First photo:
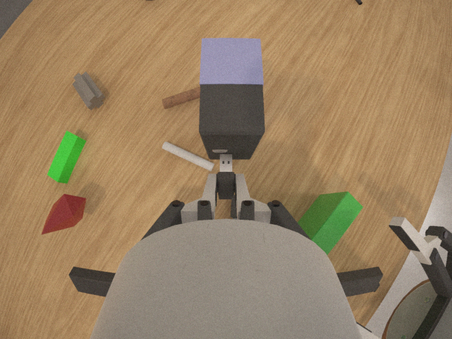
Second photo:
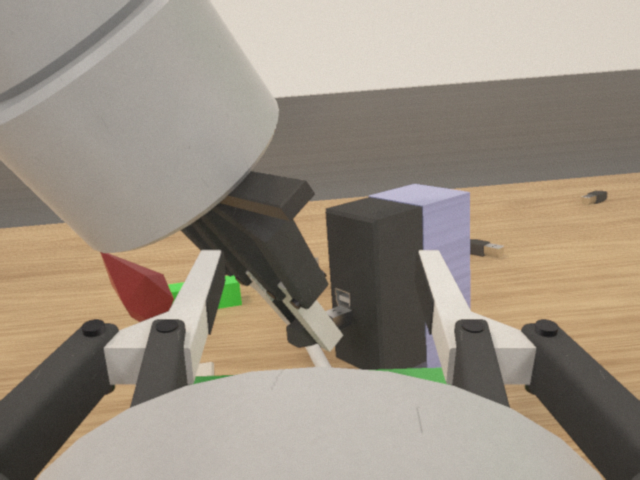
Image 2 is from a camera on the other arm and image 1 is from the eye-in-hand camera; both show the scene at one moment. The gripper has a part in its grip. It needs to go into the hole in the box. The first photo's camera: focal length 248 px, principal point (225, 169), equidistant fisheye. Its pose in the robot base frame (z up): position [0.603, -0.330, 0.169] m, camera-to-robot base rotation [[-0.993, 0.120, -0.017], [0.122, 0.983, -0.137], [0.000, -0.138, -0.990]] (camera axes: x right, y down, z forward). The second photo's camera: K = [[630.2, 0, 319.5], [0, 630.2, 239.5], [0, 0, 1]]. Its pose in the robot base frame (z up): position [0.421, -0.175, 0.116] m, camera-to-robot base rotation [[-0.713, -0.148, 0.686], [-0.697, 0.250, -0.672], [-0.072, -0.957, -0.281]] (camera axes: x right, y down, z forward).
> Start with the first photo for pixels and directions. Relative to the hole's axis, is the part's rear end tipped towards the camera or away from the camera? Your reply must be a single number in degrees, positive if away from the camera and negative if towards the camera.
0
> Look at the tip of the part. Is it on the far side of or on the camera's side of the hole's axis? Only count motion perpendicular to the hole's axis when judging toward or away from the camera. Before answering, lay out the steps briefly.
The first photo: tip at (225, 155), hole at (219, 151)
The second photo: tip at (347, 315), hole at (342, 299)
Let g be the gap along the axis, d the offset away from the first photo's camera, and s the offset to the right in the first photo
s ≈ 4.0 mm
In the first photo it looks 2.6 mm out along the axis: 0.98 g + 0.21 d = 2.6
In the second photo it looks 7.1 mm across the axis (down is positive): 0.88 d + 0.47 s = 7.1
Solving: g = 1.4 mm, d = 5.9 mm
So: Far side
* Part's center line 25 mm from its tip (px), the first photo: (225, 192)
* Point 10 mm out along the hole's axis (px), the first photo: (219, 166)
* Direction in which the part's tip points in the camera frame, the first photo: [0.00, -0.99, 0.14]
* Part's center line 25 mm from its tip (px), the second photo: (302, 333)
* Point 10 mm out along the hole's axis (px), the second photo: (325, 306)
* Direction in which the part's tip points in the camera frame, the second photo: [0.78, -0.23, 0.58]
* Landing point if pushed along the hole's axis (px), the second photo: (349, 314)
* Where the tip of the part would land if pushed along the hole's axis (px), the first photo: (225, 153)
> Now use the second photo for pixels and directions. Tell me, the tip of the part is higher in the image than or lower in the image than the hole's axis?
Lower
